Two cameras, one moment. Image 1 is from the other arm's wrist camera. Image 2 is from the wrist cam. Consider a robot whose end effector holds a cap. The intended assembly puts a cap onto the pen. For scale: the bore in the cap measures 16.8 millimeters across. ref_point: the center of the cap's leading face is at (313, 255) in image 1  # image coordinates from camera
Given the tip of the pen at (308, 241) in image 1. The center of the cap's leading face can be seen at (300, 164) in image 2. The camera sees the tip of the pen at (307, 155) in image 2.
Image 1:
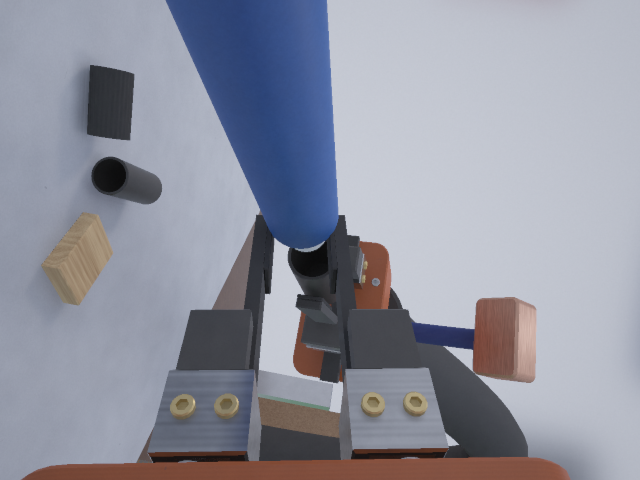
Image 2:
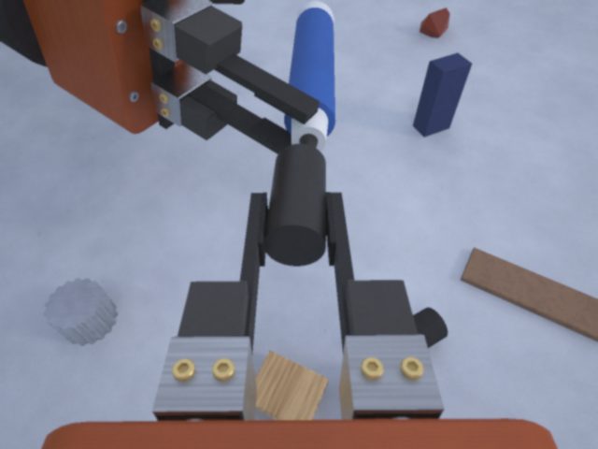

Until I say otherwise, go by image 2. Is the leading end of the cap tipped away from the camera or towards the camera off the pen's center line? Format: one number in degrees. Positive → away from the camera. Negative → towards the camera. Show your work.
If it were straight, the cap would be seen about 40° from end-on
It's seen about 37° from end-on
Its back end leans 40 - 37 = 3° towards the camera, so its leading end points away from the camera
=> 3
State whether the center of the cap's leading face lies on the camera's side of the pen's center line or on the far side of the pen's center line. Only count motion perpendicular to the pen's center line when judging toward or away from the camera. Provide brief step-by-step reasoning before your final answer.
Image 2: leading end at (300, 164), pen at (307, 155)
Image 1: leading end at (313, 255), pen at (308, 241)
Let g be the gap along the axis, d the offset away from image 2's camera, and s the offset to the right in image 2
s ≈ -2.6 mm
In image 2 it looks 3.4 mm out along the axis: 0.62 g + 0.78 d + 0.01 s = 3.4
In image 1 it looks 0.3 mm across the axis (right is positive): -0.93 d + 0.36 s = 0.3
Solving: g = 7.2 mm, d = -1.3 mm
=> camera's side
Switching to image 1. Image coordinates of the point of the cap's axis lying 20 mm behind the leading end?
(318, 271)
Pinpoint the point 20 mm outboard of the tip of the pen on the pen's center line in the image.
(313, 259)
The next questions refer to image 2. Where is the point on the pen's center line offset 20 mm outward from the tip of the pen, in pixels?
(306, 190)
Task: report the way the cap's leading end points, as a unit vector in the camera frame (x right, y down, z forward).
[0.05, -0.72, 0.70]
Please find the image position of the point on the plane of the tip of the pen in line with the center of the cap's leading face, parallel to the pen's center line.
(301, 152)
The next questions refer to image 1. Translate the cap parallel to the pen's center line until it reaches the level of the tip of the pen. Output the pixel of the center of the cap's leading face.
(311, 248)
